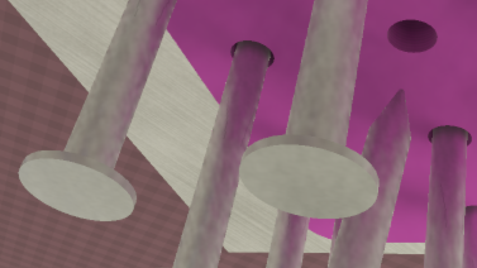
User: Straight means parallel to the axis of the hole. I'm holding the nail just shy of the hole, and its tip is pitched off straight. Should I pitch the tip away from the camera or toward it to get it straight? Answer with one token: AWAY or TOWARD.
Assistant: TOWARD
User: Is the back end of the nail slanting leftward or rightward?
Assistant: It slants leftward.
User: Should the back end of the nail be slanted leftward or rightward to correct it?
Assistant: It should be slanted rightward.
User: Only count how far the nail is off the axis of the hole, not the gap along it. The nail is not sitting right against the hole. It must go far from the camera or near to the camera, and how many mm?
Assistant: Near to the camera, by 2.1 mm.
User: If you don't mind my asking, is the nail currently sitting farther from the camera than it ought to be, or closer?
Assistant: farther
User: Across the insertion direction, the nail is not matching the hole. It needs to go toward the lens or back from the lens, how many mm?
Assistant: Toward the lens, 2.1 mm.
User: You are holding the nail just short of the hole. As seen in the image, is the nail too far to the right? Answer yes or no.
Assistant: No
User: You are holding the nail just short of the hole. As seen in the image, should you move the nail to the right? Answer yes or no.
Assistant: Yes
